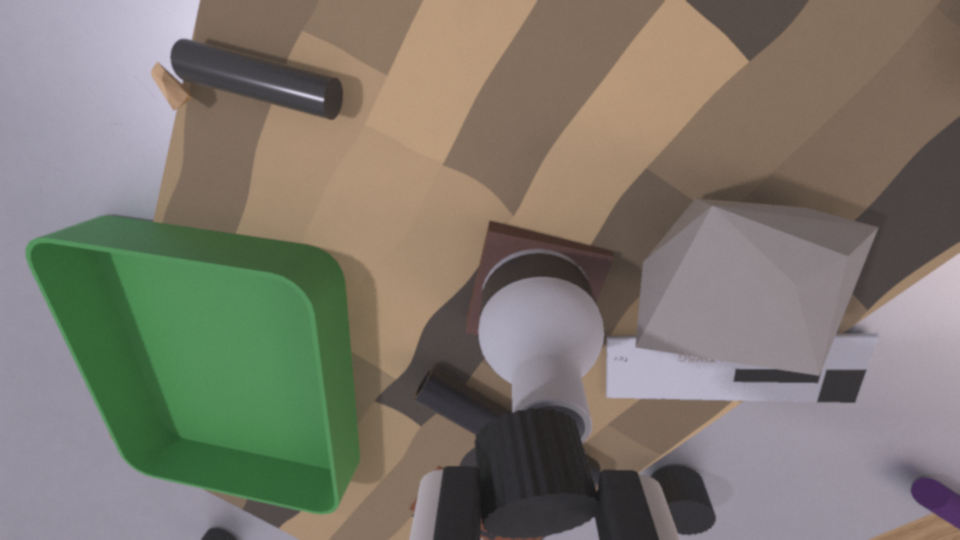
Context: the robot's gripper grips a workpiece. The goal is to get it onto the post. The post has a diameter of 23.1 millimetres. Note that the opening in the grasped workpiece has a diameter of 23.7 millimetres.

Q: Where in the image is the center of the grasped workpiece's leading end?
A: (525, 436)

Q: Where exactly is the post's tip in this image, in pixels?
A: (552, 428)

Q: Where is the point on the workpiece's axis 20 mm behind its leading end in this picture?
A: (541, 516)

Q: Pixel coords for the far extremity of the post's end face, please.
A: (554, 453)

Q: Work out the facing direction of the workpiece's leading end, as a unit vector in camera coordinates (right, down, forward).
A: [-0.10, -0.64, 0.77]

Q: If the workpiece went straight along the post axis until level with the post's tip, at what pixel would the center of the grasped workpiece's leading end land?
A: (524, 419)

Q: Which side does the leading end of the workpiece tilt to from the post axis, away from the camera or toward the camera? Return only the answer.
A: toward

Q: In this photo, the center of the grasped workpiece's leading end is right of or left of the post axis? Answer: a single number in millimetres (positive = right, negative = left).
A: -7.7

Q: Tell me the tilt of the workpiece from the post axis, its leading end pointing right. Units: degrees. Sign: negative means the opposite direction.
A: -7.1

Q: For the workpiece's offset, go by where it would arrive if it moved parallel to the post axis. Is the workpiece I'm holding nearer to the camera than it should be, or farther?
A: It's nearer than it should be.

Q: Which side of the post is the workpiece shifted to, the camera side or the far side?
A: The camera side, 4.4 mm.
